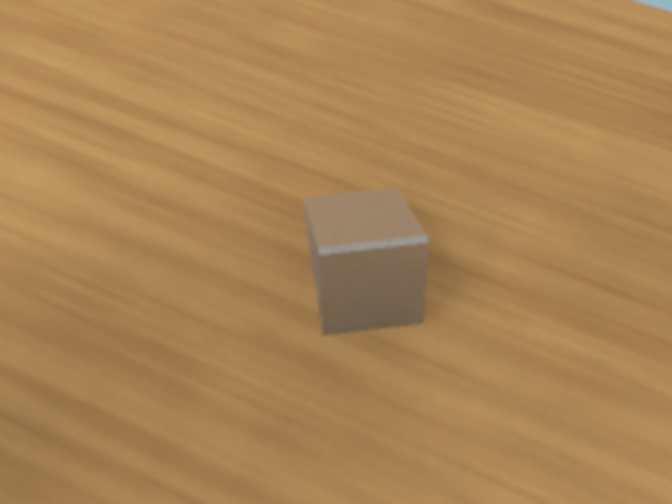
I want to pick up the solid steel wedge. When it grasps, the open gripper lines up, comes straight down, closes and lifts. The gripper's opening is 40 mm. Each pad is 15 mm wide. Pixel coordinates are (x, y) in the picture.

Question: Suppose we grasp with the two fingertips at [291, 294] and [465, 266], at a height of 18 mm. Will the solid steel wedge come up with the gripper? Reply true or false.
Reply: true
